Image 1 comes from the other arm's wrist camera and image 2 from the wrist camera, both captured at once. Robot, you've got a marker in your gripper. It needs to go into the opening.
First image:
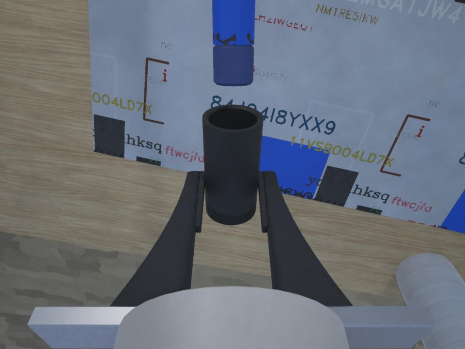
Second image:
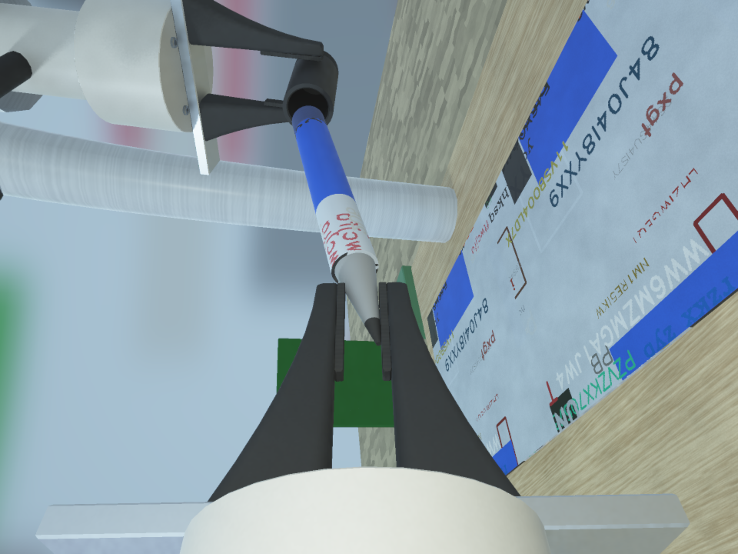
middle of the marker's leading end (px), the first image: [233, 84]
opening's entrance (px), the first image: [232, 117]
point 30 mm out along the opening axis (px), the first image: [234, 36]
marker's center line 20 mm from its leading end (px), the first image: [233, 24]
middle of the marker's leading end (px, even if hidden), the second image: [307, 120]
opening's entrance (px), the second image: [308, 108]
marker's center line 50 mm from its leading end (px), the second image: [325, 176]
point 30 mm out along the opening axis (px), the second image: [301, 138]
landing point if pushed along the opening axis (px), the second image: [310, 108]
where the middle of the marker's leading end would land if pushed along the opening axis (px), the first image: [232, 115]
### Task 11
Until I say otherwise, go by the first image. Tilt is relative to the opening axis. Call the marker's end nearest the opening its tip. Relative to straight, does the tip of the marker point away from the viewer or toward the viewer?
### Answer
toward
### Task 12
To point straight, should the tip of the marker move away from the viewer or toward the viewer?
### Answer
away
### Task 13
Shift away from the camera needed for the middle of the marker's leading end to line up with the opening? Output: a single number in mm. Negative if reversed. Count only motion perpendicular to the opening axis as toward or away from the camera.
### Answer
-1.1
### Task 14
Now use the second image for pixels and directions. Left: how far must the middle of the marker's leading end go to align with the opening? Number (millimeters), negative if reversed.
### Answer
1.1
